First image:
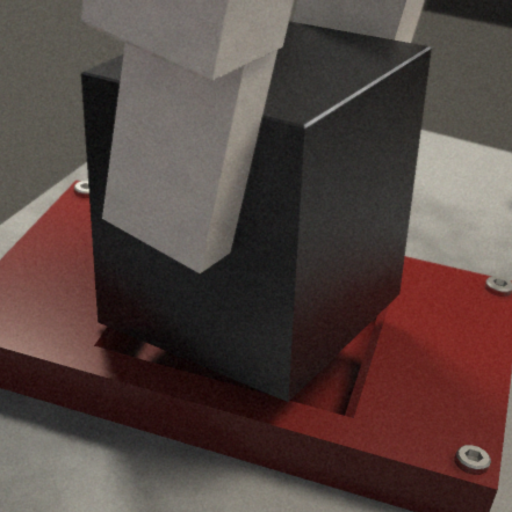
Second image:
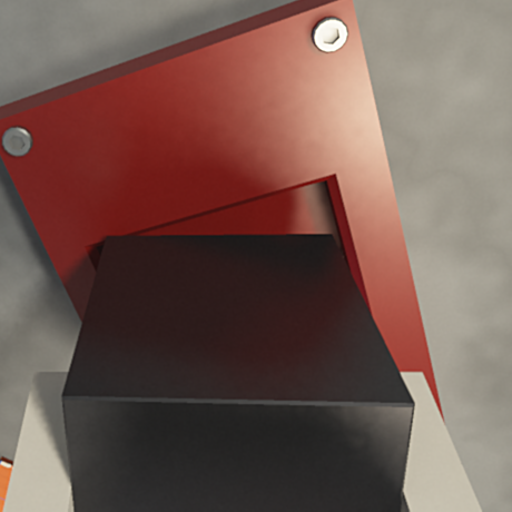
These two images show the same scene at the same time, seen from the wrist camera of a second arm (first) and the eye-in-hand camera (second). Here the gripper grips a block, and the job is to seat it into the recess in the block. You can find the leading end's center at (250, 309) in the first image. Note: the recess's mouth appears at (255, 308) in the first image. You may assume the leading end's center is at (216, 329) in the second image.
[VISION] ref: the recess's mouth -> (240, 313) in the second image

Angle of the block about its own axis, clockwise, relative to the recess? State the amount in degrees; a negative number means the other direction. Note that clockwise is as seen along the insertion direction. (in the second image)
17.2
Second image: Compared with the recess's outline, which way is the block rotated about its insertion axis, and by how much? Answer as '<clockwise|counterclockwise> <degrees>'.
clockwise 17.2
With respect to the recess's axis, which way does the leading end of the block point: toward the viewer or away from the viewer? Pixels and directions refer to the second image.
Away
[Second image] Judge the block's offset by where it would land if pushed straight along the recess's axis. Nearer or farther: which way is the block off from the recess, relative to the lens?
Farther
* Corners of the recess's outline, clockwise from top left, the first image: (184, 229), (388, 278), (346, 409), (105, 343)
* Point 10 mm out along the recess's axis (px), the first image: (260, 273)
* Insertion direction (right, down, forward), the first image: [-0.05, 0.81, 0.59]
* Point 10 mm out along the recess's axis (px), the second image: (244, 339)
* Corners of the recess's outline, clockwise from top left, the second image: (95, 251), (328, 183), (378, 372), (169, 417)
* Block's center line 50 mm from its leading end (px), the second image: (228, 488)
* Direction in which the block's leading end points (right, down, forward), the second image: [0.11, -0.37, 0.92]
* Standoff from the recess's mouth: 3.9 mm
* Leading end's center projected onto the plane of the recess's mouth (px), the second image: (215, 319)
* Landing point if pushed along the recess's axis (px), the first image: (248, 323)
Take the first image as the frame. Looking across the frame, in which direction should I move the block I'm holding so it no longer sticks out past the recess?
To the right.
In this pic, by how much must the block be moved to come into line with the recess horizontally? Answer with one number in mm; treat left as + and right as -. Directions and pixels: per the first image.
-1.1 mm
